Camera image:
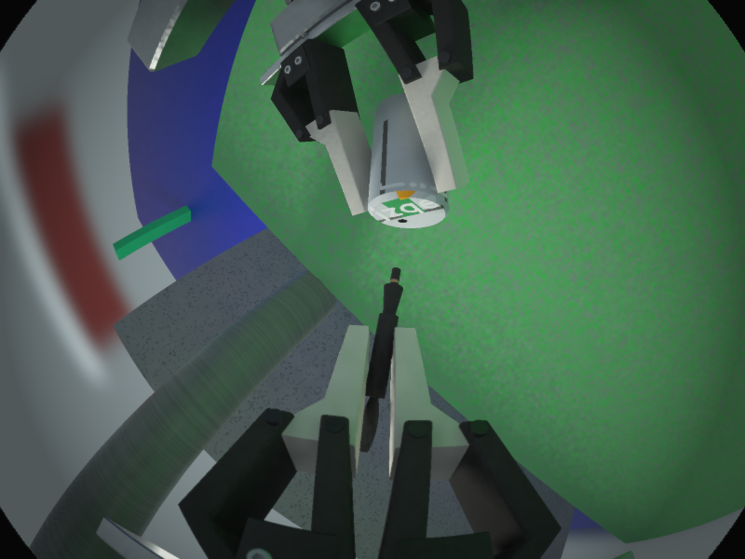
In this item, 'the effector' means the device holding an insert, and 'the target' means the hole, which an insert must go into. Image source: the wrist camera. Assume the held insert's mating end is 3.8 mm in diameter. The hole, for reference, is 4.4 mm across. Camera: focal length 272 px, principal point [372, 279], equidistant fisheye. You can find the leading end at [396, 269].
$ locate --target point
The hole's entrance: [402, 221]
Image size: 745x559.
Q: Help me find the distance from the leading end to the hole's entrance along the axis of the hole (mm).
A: 22.5 mm

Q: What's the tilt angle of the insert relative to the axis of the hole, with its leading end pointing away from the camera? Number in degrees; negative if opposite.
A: +16.3

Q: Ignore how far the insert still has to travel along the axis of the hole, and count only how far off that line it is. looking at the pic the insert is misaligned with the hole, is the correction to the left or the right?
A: to the right

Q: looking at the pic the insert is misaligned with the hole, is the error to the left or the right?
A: to the left

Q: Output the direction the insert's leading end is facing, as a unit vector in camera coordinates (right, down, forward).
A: [0.18, -0.88, 0.44]

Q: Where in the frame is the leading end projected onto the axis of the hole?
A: [401, 269]

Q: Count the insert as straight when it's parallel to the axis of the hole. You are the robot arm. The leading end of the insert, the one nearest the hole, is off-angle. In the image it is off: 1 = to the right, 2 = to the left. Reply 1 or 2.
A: 1

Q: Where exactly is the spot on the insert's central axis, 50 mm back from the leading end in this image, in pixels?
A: [375, 388]
